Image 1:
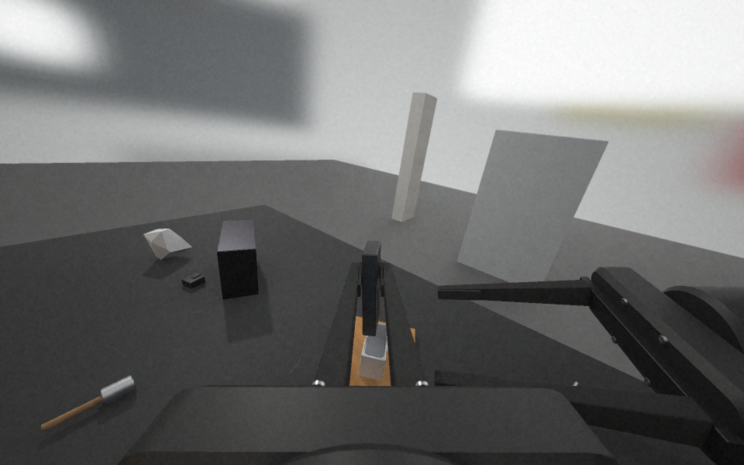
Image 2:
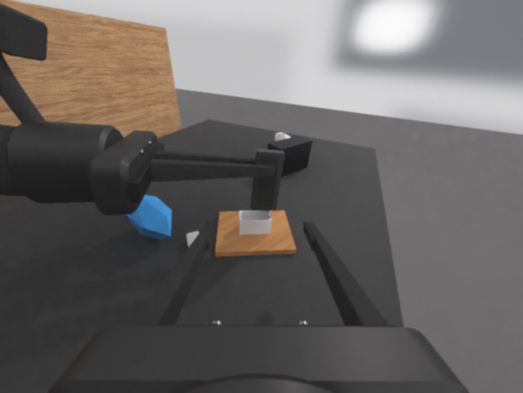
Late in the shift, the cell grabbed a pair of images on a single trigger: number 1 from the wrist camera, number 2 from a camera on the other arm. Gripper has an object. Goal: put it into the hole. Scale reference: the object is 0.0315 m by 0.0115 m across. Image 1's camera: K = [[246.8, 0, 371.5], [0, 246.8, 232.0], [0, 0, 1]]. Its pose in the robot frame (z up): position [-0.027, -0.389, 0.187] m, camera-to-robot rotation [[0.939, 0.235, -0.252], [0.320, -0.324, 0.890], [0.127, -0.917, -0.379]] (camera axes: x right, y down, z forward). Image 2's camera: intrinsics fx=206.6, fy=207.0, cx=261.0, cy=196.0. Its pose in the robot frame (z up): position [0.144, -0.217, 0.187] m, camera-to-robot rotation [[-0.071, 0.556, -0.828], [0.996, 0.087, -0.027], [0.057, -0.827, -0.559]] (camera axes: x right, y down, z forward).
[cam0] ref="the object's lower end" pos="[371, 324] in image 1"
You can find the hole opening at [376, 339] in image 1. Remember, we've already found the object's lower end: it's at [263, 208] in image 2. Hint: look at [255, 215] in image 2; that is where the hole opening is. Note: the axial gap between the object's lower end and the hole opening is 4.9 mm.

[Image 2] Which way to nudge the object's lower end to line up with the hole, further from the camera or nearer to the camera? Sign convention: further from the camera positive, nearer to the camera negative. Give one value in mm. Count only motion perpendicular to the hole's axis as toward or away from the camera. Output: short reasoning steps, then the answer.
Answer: Image 2: tip at [263, 208], hole at [255, 215]
Image 1: tip at [371, 324], hole at [376, 339]
Let g be the gap along the axis, d the offset away from image 2's camera, and s the offset to the right in image 2
s ≈ 9.5 mm
In image 2 it looks 8.9 mm out along the axis: 0.77 g + 0.63 d - 0.02 s = 8.9
In image 1 it looks -7.0 mm across the axis (right is positive): -0.99 d + 0.13 s = -7.0
Solving: g = 5.0 mm, d = 8.3 mm
Answer: -8.3
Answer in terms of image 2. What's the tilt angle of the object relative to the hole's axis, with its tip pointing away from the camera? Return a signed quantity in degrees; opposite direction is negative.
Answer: -8
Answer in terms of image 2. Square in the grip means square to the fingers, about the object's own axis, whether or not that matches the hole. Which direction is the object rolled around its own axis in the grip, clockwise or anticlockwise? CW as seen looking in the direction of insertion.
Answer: Clockwise
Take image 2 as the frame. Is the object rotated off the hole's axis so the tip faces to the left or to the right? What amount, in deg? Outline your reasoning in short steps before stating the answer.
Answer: Tip at [263, 208]
50 mm back along its center line: [267, 171]
If it were straight, that would be at [265, 173]
The difference has a component of 2.0 px to the right
At about 0.87 px/mm, that's 2.0 / 0.87 = 2.3 mm
Its rear end leans asin(2.3 / 50) = 3° that way, so its tip points to the left
Answer: 3° left
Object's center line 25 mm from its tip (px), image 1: [371, 299]
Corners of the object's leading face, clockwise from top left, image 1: [368, 313], [378, 314], [374, 336], [363, 335]
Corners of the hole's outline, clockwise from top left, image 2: [240, 211], [268, 211], [270, 219], [240, 219]
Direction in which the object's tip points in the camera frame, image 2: [-0.11, 0.89, 0.44]
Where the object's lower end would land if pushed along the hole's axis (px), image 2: [262, 211]
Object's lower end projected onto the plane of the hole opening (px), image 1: [370, 328]
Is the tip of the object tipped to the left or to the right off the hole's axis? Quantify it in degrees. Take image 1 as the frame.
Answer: 7° right
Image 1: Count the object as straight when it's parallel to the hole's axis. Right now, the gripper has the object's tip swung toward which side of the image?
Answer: Right
